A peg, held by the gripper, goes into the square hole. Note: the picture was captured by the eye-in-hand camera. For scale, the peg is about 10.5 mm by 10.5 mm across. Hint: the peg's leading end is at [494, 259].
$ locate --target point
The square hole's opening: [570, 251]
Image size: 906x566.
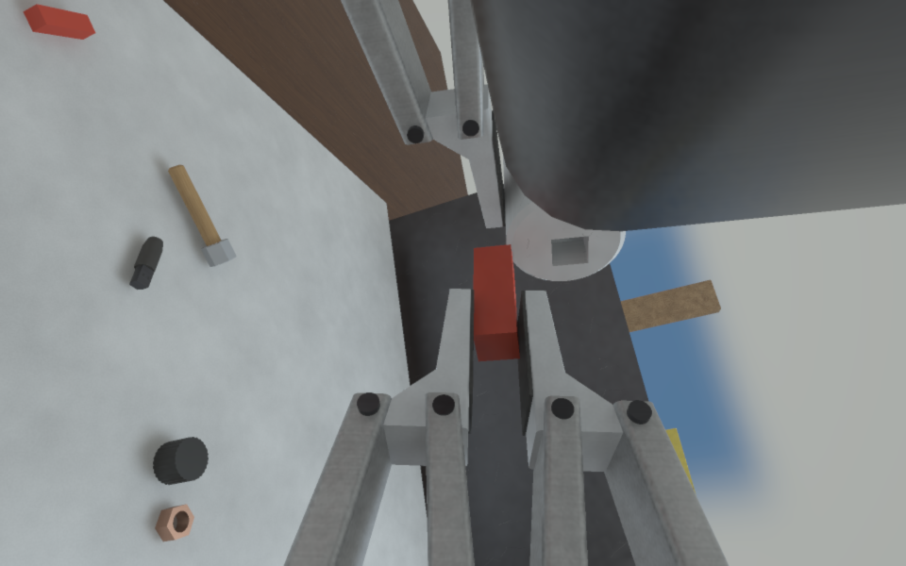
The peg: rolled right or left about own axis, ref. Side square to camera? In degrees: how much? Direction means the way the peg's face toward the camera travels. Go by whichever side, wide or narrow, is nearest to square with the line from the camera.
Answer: Left, 5°
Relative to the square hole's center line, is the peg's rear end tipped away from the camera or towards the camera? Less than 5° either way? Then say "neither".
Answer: neither
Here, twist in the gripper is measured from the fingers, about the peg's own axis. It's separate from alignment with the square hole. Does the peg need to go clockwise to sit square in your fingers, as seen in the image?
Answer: Yes
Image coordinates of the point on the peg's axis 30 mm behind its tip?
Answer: [496, 341]
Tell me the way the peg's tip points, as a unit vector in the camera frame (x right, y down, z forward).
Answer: [0.04, -0.71, 0.71]
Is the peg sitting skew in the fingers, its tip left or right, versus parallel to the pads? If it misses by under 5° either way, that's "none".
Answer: none
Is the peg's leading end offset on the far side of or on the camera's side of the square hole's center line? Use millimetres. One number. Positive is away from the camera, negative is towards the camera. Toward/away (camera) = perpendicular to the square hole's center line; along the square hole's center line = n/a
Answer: -6.1
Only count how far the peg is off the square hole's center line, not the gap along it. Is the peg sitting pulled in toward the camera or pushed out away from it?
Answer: Pulled in toward the camera, 6.1 mm.
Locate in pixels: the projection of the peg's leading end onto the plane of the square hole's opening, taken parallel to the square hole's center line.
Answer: [494, 243]
